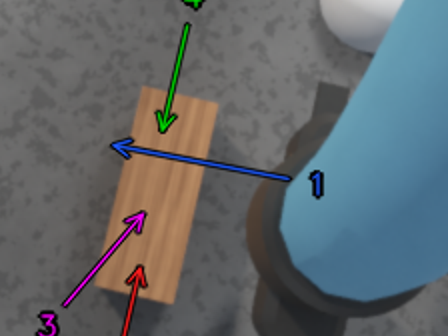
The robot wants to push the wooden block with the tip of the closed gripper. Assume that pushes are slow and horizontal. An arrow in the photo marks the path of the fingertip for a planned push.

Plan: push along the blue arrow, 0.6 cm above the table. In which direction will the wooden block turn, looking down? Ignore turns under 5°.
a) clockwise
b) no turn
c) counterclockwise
c

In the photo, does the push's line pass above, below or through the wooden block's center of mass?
Above it

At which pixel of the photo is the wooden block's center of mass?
[156, 197]
